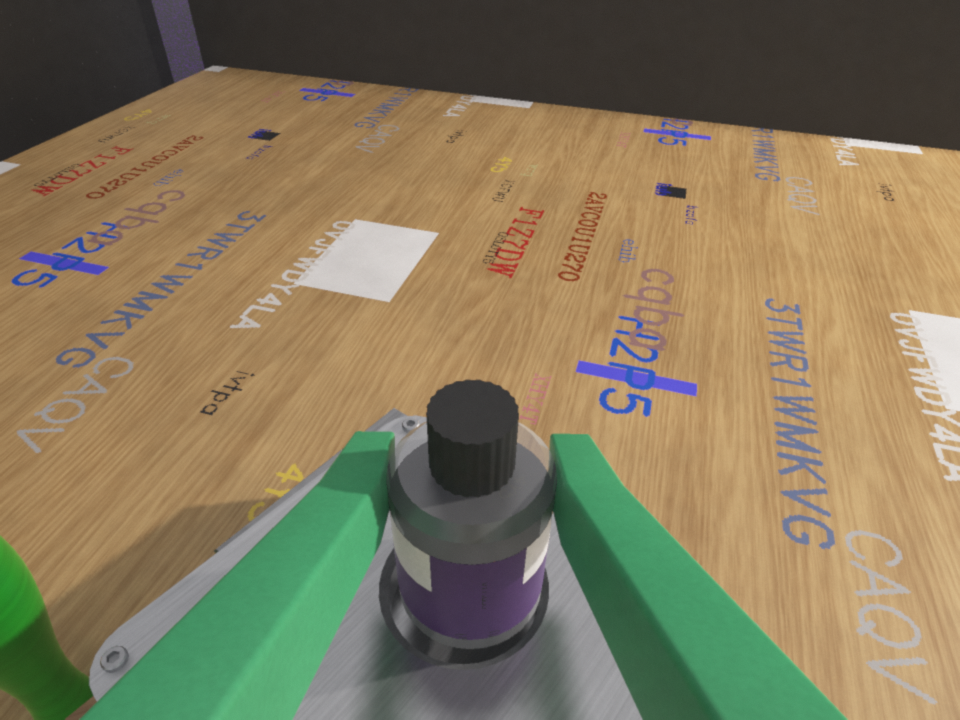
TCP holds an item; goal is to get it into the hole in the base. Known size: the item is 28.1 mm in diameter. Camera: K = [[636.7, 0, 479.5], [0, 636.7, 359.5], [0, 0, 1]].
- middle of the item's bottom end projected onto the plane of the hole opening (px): (470, 584)
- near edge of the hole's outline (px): (463, 659)
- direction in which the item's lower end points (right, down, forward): [-0.02, 0.77, 0.64]
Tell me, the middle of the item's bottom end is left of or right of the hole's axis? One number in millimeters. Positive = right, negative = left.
1.2
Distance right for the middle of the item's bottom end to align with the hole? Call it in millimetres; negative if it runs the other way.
-1.2
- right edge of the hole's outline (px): (539, 583)
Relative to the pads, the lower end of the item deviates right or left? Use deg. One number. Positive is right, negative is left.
0.0
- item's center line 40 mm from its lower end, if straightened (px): (472, 448)
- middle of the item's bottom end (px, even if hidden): (470, 584)
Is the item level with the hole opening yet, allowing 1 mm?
yes
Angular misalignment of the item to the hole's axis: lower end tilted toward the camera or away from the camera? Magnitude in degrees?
0.0 deg
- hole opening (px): (464, 583)
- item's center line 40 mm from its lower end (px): (472, 448)
